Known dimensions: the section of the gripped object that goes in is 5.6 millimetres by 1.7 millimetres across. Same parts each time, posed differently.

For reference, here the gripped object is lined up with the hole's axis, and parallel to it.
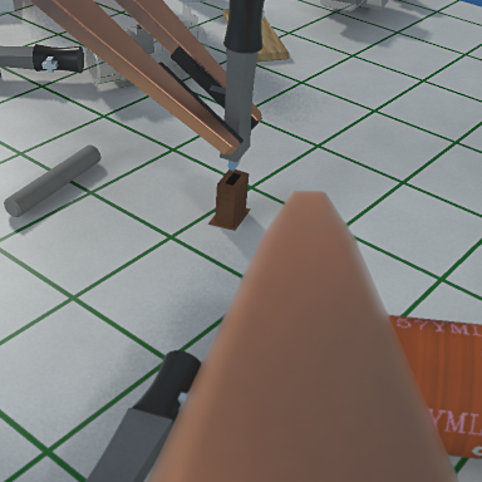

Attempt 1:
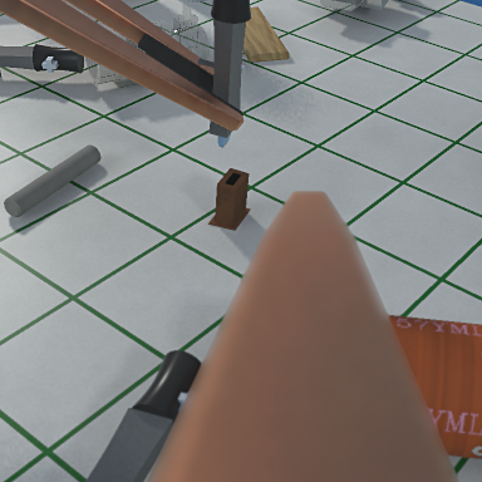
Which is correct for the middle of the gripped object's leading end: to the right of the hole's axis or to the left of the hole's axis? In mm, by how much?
left, 3.4 mm

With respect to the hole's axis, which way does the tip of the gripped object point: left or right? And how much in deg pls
0°

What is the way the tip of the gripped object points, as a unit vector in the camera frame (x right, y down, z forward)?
[-0.12, 0.80, 0.59]

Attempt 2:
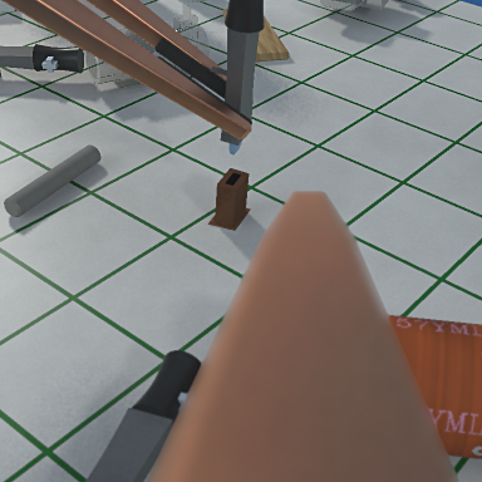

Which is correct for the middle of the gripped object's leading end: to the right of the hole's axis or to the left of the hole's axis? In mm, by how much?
left, 0.1 mm

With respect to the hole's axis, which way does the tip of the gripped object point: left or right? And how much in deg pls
0°

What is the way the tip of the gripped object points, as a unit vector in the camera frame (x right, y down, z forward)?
[-0.13, 0.80, 0.59]

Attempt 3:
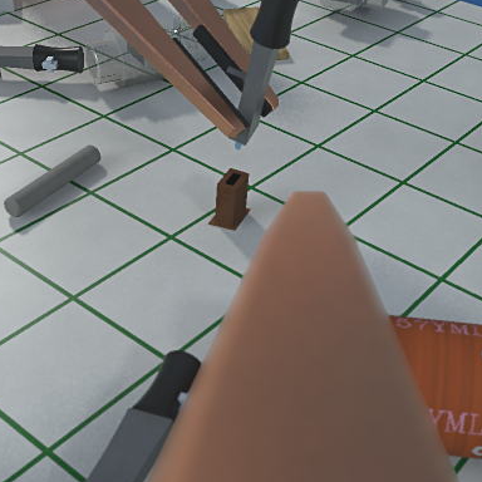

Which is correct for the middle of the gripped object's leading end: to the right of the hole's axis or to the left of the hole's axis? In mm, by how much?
right, 1.2 mm

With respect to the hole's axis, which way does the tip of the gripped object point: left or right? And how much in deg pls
left, 8°

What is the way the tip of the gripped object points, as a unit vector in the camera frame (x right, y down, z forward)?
[-0.27, 0.65, 0.71]

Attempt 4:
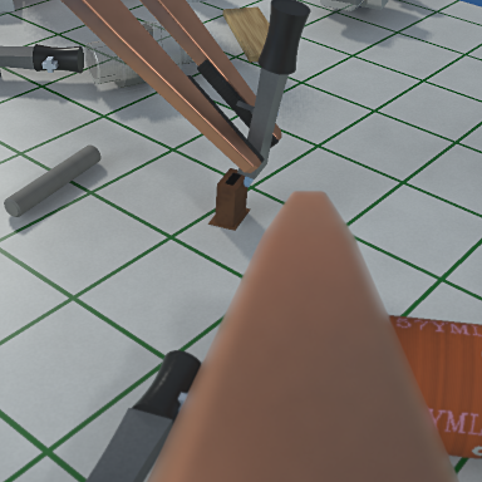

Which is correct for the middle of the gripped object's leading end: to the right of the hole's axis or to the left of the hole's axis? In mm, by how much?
right, 4.8 mm

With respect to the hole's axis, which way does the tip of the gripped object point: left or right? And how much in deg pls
left, 7°

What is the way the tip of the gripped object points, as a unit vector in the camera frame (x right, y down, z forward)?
[-0.24, 0.79, 0.57]

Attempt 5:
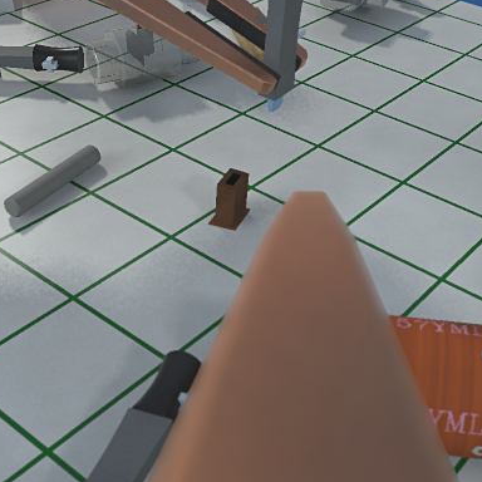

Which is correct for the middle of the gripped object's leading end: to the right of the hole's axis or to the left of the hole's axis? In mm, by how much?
right, 10.0 mm

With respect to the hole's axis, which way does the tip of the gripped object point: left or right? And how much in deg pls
0°

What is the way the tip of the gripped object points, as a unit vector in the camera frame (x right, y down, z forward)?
[-0.13, 0.80, 0.59]

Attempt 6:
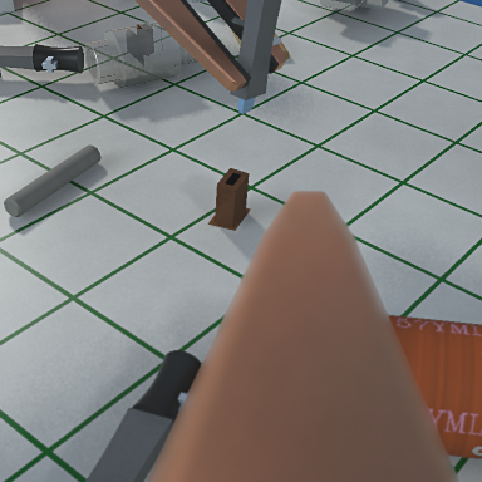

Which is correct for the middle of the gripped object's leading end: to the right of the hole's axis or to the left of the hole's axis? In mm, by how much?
right, 1.8 mm

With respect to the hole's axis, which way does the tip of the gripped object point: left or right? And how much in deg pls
left, 5°

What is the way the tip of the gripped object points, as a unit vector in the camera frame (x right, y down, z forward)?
[-0.21, 0.86, 0.46]

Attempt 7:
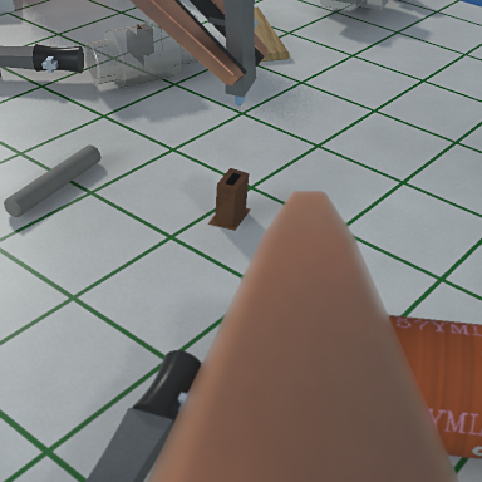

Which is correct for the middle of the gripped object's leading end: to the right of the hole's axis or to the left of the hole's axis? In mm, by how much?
right, 0.7 mm

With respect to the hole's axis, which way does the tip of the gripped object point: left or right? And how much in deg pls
right, 4°

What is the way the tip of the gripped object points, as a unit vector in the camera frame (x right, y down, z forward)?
[-0.06, 0.73, 0.68]
